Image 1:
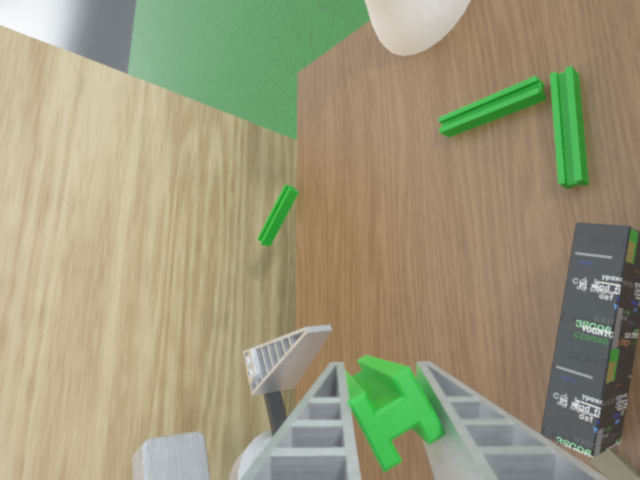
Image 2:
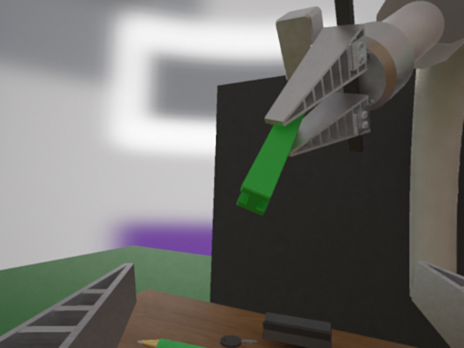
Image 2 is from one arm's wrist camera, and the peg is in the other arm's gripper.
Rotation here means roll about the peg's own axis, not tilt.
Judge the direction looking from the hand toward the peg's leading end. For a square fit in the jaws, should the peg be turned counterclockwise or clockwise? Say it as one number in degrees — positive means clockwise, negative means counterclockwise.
28
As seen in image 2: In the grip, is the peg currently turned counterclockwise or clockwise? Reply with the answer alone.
Clockwise
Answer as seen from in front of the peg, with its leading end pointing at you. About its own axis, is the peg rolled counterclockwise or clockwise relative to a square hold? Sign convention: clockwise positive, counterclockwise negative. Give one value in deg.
28
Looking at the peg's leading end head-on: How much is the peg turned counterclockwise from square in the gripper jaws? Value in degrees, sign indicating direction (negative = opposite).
-28
